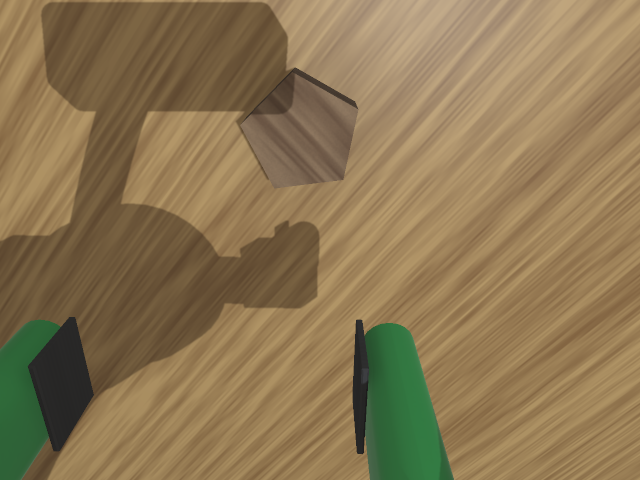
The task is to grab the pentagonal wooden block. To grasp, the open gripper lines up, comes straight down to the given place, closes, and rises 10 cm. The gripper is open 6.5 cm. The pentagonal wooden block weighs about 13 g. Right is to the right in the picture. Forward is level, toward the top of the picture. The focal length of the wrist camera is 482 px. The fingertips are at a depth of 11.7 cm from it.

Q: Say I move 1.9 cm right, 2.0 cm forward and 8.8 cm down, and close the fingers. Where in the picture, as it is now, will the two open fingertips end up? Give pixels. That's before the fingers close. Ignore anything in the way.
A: (223, 172) and (389, 174)

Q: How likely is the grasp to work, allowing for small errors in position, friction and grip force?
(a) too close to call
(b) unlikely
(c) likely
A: c
